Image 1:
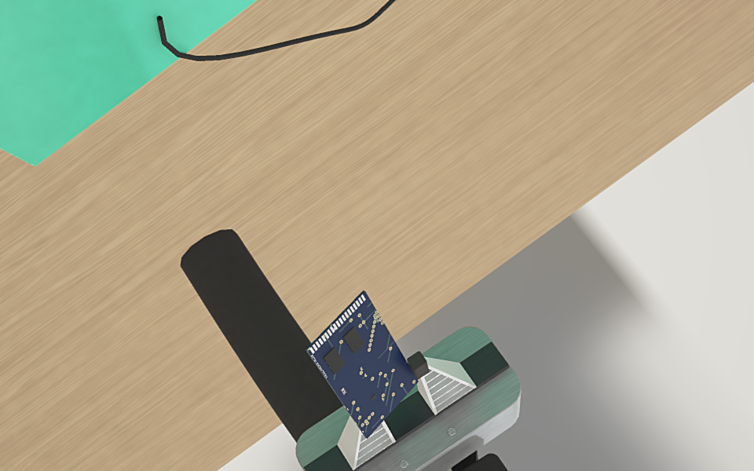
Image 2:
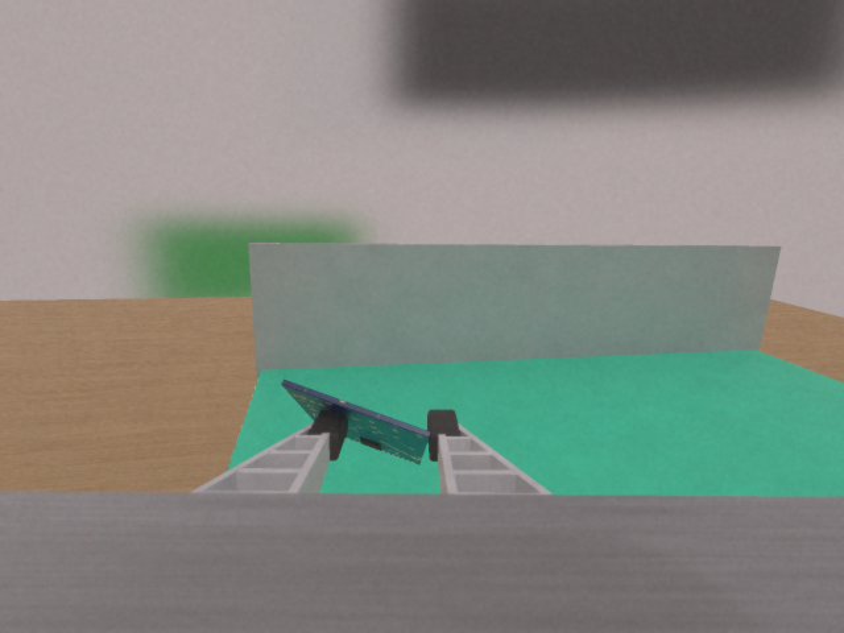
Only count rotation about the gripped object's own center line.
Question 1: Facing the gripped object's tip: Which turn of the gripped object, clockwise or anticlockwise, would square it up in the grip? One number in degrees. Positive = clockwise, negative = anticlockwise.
19

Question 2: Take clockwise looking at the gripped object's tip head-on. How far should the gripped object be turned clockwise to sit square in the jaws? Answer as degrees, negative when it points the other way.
19

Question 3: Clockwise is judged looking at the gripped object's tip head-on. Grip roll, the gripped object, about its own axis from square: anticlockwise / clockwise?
Anticlockwise

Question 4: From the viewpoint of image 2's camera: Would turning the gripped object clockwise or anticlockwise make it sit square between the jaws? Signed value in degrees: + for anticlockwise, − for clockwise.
19
